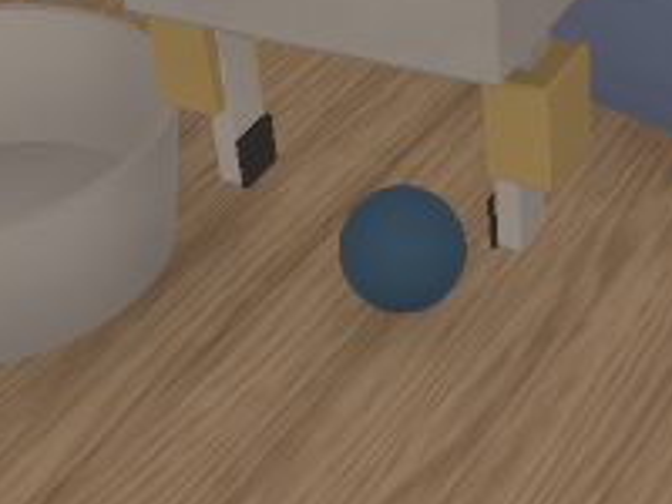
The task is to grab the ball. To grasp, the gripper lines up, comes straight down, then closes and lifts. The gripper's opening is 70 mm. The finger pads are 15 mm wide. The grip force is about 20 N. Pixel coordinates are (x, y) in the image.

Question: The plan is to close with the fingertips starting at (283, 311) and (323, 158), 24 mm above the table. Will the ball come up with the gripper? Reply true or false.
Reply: false
